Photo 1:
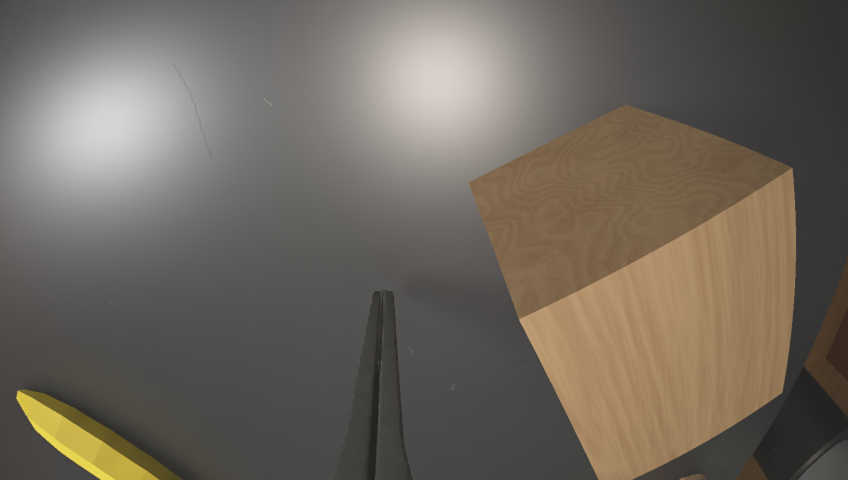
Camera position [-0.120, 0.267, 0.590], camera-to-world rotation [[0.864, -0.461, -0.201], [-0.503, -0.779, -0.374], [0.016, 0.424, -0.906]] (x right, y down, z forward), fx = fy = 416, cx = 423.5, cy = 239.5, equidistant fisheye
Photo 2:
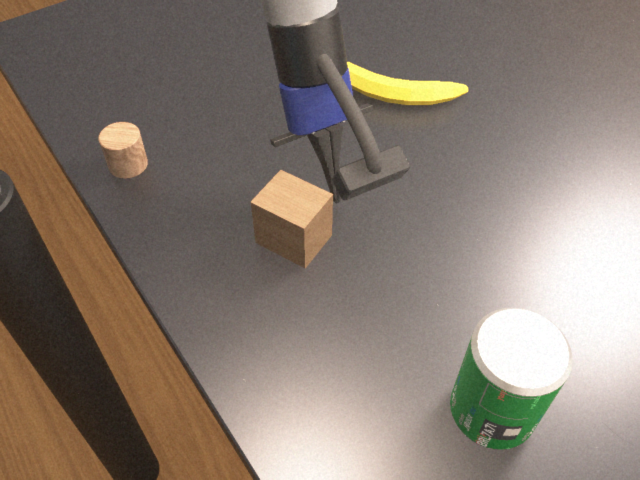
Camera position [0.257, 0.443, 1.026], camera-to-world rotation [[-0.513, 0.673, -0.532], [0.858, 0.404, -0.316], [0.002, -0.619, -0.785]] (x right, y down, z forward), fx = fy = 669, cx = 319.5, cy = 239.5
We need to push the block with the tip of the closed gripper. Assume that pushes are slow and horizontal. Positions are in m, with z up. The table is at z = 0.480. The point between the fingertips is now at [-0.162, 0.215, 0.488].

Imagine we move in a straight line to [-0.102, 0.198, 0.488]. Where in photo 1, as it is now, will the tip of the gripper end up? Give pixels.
[591, 247]

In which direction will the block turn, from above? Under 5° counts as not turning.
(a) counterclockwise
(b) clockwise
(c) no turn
c

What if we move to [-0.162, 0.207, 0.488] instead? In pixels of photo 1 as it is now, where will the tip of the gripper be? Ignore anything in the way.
[398, 316]

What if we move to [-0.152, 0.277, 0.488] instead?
[287, 96]

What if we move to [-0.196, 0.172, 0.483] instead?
[373, 410]
